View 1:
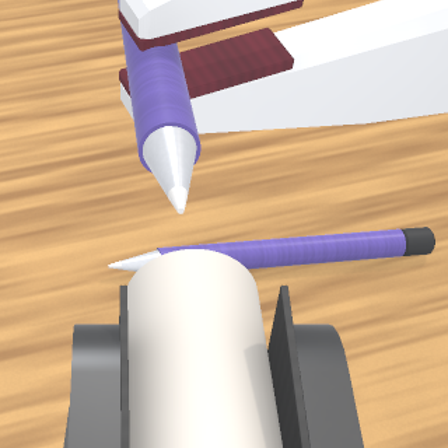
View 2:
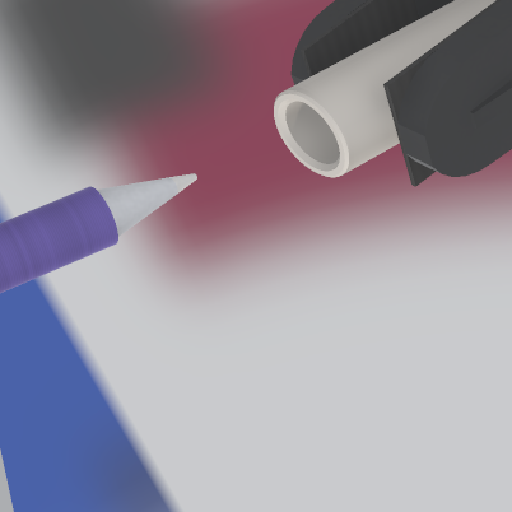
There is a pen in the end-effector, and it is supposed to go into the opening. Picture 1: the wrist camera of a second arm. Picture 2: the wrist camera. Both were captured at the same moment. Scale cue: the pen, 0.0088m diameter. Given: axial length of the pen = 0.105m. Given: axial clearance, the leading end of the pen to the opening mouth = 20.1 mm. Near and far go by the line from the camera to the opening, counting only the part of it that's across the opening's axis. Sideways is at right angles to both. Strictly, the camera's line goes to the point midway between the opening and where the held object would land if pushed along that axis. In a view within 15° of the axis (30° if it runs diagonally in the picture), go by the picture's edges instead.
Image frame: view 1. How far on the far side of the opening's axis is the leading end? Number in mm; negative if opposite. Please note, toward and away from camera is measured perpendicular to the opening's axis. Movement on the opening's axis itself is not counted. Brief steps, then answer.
View 1: leading end at [180, 211], opening at [190, 297]
View 2: leading end at [195, 176], opening at [307, 135]
Let g be the gap along the axis, d the offset away from view 1's camera, and s the offset to the right in view 1
s ≈ -0.3 mm
In view 1 it looks 11.1 mm out along the axis: 0.68 g - 0.73 d = 11.1
In view 2 it looks -2.4 mm across the axis (down is positive): -0.64 d + 0.77 s = -2.4
Solving: g = 20.0 mm, d = 3.4 mm
Final answer: 3.4
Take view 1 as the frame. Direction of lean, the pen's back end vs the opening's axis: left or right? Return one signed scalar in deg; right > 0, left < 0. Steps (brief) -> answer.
Leading end at [180, 211]
30 mm back along its center line: [160, 102]
If it were straight, that would be at [170, 88]
The difference has a component of 10.9 px left
At about 6.64 px/mm, that's 10.9 / 6.64 = 1.6 mm
Its back end leans asin(1.6 / 30) = 3° that way, so its leading end points right
Final answer: -3
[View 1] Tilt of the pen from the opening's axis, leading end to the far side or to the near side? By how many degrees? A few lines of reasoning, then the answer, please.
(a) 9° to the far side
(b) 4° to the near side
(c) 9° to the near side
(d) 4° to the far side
Leading end at [180, 211]
30 mm back along its center line: [160, 102]
If it were straight, that would be at [170, 88]
The difference has a component of 12.8 px to the far side
At about 5.68 px/mm, that's 12.8 / 5.68 = 2.3 mm
Its back end leans asin(2.3 / 30) = 4° that way, so its leading end points to the near side
Final answer: b
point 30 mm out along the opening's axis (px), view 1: [177, 145]
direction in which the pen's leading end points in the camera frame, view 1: [0.05, 0.57, -0.82]
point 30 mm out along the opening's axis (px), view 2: [143, 224]
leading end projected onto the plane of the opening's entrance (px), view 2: [305, 117]
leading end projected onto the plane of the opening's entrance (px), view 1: [190, 319]
